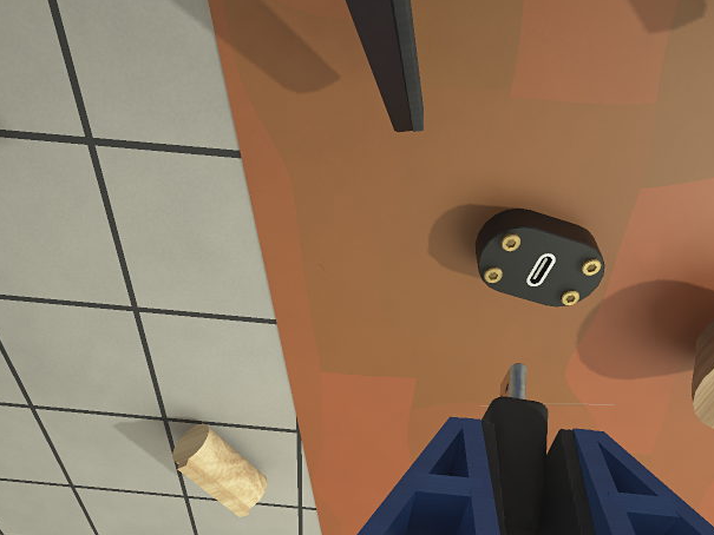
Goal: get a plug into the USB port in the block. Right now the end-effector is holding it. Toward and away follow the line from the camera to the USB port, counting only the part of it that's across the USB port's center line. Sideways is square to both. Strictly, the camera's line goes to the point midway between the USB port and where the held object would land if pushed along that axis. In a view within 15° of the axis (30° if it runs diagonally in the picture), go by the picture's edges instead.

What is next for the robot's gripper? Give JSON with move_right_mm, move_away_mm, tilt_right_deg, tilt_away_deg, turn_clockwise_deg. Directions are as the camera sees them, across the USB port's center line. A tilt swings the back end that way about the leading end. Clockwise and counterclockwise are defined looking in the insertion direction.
{"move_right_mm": 9.4, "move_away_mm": 28.5, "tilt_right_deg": 13, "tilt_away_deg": -16, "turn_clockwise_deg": 13}
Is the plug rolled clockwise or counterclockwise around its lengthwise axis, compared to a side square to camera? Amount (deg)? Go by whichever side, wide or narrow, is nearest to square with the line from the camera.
Clockwise, 13 deg
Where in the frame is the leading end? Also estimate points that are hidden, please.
(513, 375)
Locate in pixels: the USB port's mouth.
(540, 270)
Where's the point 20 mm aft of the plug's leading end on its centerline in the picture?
(505, 500)
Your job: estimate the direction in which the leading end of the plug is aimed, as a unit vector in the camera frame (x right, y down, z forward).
[0.18, -0.90, 0.41]
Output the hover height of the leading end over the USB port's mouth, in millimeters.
67 mm
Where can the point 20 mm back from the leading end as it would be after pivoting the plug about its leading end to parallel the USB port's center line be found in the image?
(532, 480)
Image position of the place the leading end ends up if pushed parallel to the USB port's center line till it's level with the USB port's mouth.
(478, 183)
